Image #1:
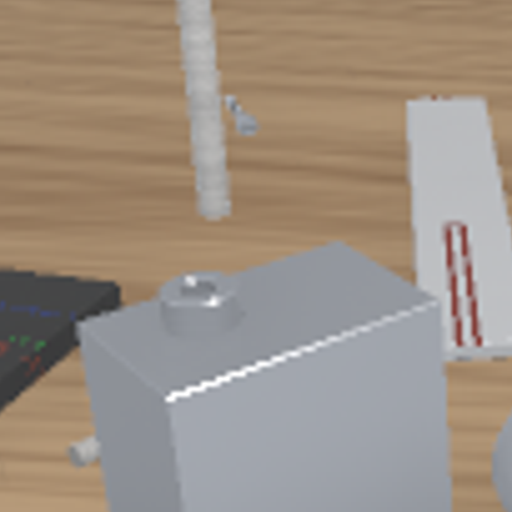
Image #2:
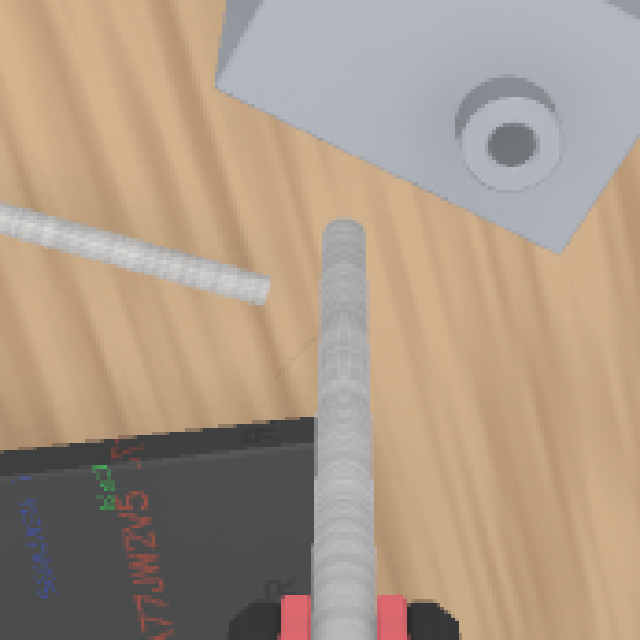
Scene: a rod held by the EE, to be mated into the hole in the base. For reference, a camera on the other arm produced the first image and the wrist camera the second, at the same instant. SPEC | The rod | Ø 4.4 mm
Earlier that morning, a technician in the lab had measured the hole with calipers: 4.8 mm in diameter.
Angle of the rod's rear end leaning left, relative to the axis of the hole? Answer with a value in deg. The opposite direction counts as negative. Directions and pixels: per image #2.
+1

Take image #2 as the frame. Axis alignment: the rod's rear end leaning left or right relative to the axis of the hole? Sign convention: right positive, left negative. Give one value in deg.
-1

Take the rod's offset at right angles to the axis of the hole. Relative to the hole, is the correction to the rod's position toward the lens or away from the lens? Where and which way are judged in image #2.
Toward the lens

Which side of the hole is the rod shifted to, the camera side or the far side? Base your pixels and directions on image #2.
The far side, 5.6 mm.

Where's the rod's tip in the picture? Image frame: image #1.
(215, 212)

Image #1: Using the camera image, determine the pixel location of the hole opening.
(198, 286)

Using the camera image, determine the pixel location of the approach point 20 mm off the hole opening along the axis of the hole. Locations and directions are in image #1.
(180, 151)

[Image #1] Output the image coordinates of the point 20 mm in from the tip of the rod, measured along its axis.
(202, 82)

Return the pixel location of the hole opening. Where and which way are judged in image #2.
(512, 147)

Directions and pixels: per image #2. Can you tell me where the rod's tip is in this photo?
(344, 237)

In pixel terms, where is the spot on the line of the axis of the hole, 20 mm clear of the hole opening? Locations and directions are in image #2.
(541, 251)

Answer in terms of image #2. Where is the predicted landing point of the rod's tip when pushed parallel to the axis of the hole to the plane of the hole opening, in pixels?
(343, 222)

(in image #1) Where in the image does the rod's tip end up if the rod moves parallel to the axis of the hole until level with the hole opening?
(217, 229)

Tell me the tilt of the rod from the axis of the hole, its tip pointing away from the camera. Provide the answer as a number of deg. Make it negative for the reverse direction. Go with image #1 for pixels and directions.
-1
